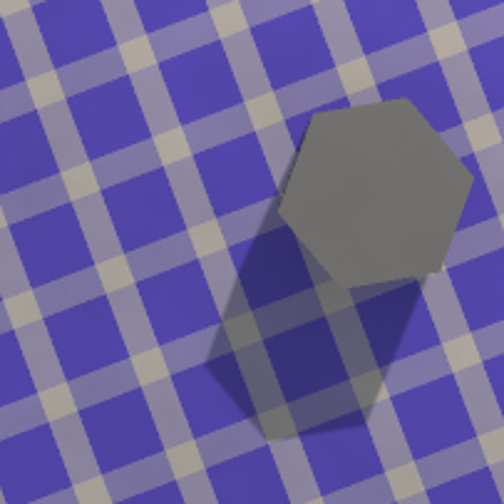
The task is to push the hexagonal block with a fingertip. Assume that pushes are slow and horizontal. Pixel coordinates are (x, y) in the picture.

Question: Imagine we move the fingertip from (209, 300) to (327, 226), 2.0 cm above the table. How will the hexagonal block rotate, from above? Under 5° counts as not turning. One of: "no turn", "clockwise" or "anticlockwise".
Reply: no turn
